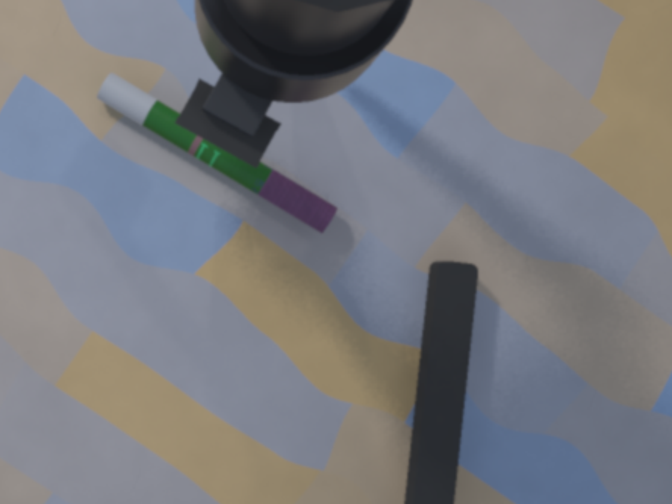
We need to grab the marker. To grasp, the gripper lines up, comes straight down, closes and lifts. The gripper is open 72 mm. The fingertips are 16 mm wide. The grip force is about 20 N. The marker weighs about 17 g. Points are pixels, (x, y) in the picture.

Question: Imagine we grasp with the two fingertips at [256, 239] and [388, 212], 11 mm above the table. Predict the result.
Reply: It slips out as the fingers close.
